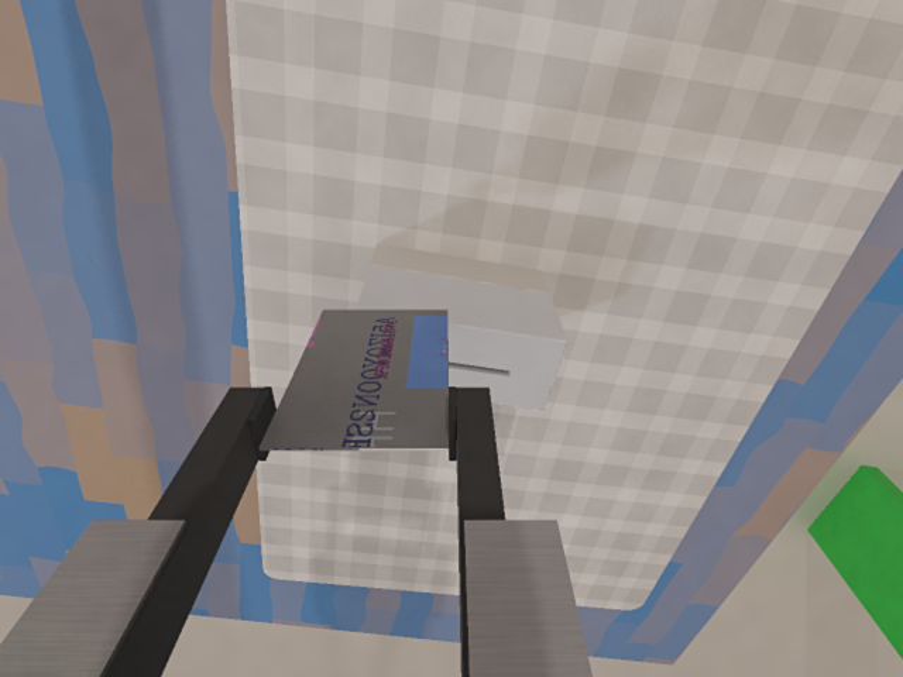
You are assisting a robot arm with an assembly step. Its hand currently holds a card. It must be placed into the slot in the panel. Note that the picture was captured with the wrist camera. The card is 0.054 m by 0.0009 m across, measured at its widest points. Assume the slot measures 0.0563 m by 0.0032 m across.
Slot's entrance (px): (451, 365)
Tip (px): (385, 310)
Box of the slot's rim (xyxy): [390, 353, 511, 376]
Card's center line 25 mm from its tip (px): (378, 340)
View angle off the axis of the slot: 33.7 degrees
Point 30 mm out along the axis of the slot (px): (451, 405)
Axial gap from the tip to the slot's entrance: 0.0012 m
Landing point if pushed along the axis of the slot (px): (386, 309)
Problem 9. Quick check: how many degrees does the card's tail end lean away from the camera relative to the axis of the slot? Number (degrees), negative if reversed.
0.0
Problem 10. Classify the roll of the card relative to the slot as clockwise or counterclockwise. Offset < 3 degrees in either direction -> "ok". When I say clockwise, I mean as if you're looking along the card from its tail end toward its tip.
Counterclockwise
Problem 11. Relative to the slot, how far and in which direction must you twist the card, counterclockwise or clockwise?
Twist it 9.9° clockwise.
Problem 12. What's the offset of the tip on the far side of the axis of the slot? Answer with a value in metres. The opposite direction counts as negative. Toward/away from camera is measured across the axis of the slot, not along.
-0.0260
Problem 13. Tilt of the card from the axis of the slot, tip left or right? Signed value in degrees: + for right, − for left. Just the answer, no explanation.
0.0
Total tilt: 0.0 degrees
